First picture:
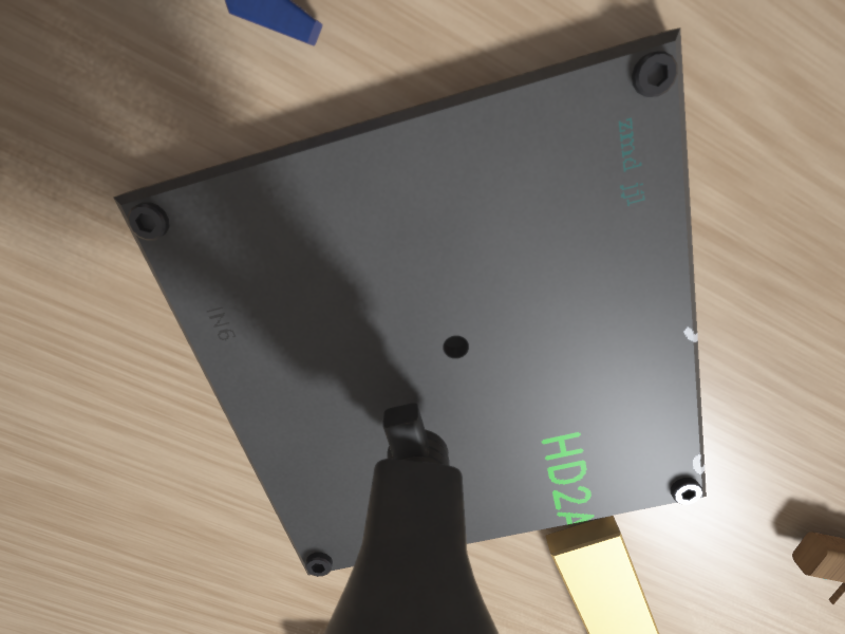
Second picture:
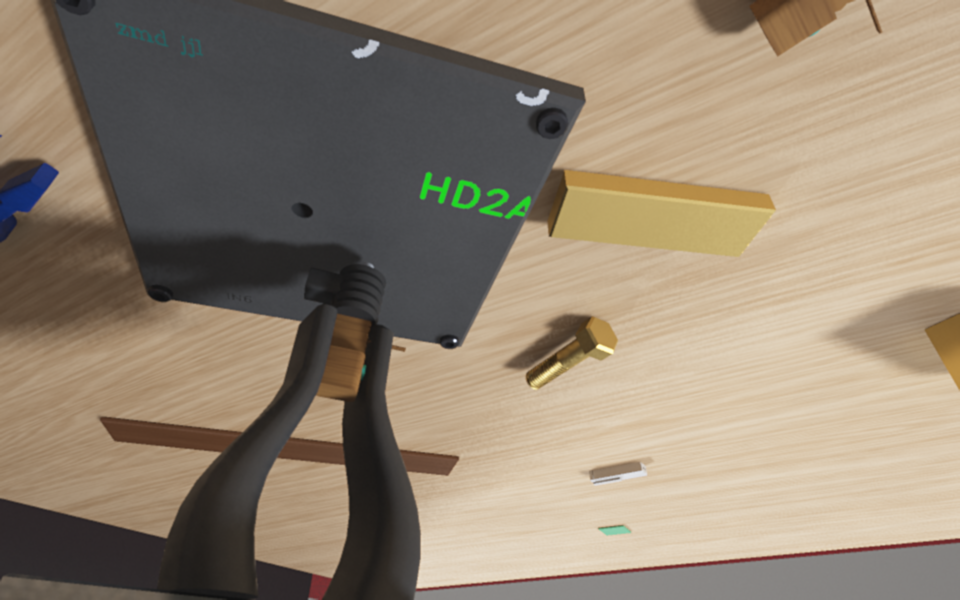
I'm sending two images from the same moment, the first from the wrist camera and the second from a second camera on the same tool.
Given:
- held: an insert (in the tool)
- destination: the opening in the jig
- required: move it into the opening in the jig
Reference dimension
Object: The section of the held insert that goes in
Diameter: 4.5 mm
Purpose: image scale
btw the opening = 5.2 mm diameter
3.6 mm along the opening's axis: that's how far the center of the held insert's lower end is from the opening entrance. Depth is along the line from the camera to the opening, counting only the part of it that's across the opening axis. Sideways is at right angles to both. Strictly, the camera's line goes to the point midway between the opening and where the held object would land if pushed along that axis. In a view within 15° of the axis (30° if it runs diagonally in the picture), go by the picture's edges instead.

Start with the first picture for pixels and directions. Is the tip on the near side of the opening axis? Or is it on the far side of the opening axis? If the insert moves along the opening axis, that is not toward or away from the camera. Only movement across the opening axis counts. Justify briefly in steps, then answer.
The first picture: tip at (417,441), opening at (455,347)
The second picture: tip at (365,267), opening at (302,210)
Let g be the gap along the axis, d the offset away from the first picture's camera, and s the offset to the right in the first picture
s ≈ -9.1 mm
In the first picture it looks 18.7 mm out along the axis: 0.47 g + 0.88 d + 0.08 s = 18.7
In the second picture it looks 9.4 mm out along the axis: 0.73 g + 0.03 d - 0.68 s = 9.4
Solving: g = 3.6 mm, d = 20.2 mm
=> far side

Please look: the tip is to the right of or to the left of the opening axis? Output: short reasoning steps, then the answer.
Tip at (417,441), opening at (455,347)
Gap along the axis ≈ 3.6 mm
Pushed straight in, it lands at (417,431)
Its miss has a component of 43.2 px left
Scale that way ≈ 4.76 px/mm
Offset = 43.2 / 4.76 = 9.1 mm
=> left
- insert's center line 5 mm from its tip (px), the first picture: (417,456)
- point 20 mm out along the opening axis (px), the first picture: (463,402)
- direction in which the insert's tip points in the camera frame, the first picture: [0.00, -0.37, 0.93]
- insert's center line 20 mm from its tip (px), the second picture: (351,326)
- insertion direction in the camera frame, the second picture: [0.01, -0.80, 0.60]
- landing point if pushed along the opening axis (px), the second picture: (367,257)
